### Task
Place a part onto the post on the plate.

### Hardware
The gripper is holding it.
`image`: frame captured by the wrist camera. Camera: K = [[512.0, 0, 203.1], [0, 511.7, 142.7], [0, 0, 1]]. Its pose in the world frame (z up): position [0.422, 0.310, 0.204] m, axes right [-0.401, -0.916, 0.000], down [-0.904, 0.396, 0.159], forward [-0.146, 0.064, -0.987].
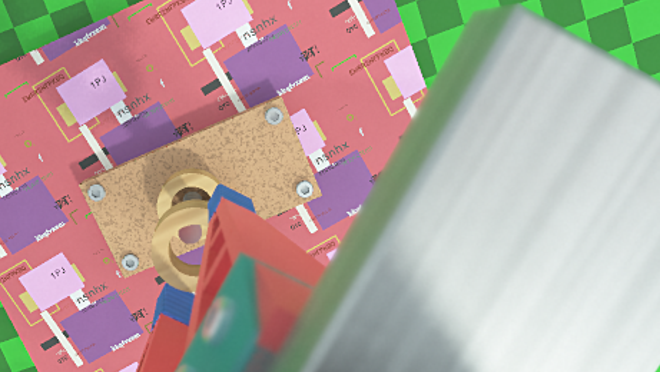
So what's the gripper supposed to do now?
It's lined up and straight, so push it straight on.

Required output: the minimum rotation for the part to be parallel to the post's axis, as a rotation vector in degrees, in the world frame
[0, 0, 0]

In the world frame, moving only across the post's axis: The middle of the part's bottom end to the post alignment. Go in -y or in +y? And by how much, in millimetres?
+y, 1 mm

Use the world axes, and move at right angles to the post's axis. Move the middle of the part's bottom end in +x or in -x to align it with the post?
+x

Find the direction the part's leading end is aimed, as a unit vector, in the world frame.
[0.00, 0.00, -1.00]

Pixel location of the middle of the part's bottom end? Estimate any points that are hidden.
(195, 240)

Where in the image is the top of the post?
(190, 232)

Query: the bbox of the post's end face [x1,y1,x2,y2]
[178, 221, 202, 244]

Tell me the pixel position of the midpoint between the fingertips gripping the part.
(203, 251)

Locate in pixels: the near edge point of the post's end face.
(190, 221)

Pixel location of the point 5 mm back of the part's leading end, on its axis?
(195, 246)

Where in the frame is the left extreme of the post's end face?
(178, 231)

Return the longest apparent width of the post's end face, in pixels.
24 px

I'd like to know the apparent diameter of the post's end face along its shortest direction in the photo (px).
23 px

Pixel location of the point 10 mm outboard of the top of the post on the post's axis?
(189, 243)

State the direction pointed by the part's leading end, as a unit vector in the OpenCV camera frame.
[0.00, -0.16, 0.99]

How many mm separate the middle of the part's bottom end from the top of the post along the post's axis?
4 mm

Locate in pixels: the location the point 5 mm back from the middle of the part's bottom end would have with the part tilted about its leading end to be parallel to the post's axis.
(195, 246)

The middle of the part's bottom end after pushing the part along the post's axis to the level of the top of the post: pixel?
(196, 235)
